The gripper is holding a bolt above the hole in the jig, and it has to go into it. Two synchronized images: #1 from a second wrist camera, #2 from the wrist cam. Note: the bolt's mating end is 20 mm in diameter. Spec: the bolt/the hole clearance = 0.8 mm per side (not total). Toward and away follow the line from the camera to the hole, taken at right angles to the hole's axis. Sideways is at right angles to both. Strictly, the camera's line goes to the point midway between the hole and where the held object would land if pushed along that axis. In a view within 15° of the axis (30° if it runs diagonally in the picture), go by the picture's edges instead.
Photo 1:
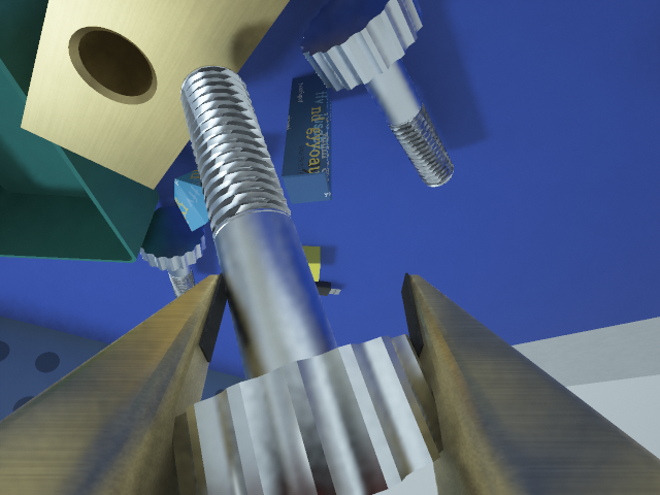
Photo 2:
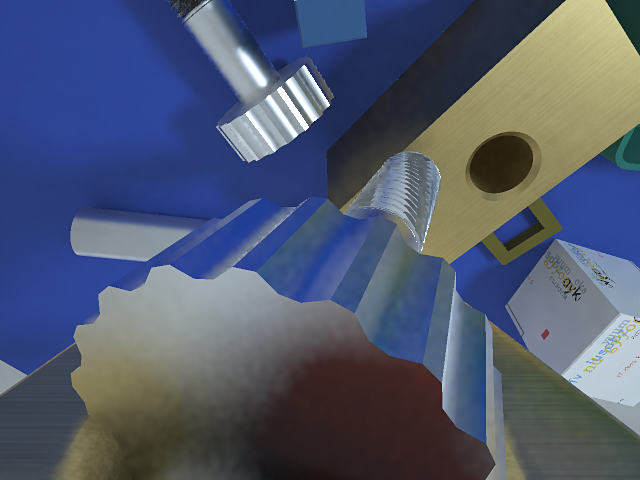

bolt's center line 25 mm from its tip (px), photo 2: [395, 207]
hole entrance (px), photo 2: [503, 167]
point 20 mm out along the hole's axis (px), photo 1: [90, 105]
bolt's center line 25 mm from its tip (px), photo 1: [231, 152]
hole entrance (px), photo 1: [114, 69]
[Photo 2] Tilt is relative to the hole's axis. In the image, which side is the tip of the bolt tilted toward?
Right
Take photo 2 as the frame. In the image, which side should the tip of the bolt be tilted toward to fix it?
Left
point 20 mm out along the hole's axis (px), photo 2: [527, 194]
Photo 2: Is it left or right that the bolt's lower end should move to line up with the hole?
right
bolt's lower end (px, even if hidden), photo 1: [214, 93]
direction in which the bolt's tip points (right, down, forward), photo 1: [-0.33, -0.84, 0.42]
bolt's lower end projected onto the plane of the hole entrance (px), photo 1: [221, 71]
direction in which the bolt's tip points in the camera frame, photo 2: [0.33, -0.40, 0.85]
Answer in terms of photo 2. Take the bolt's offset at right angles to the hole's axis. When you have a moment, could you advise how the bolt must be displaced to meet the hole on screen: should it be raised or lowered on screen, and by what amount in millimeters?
Lowered, 0.9 mm
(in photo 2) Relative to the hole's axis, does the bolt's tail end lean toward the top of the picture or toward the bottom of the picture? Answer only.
up
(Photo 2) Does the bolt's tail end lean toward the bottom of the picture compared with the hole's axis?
no
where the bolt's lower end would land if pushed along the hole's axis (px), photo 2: [403, 165]
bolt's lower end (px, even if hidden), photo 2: [409, 180]
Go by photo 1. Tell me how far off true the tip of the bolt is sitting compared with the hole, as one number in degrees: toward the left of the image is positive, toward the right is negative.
19.5°
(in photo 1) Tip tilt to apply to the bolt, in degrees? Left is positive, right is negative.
-19.5°
